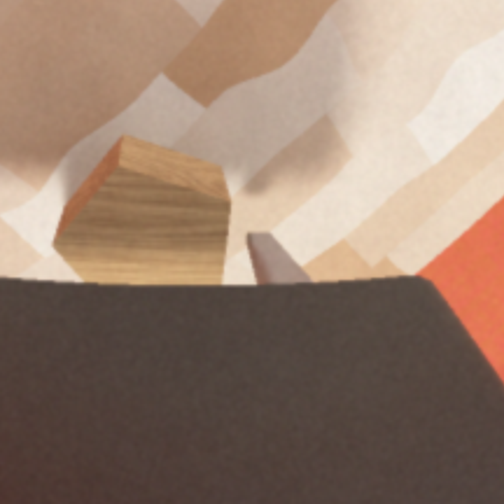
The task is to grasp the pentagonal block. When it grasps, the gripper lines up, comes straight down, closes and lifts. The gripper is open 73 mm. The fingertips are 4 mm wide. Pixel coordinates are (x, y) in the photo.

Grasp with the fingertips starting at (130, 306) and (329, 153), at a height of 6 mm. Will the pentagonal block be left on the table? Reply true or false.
true
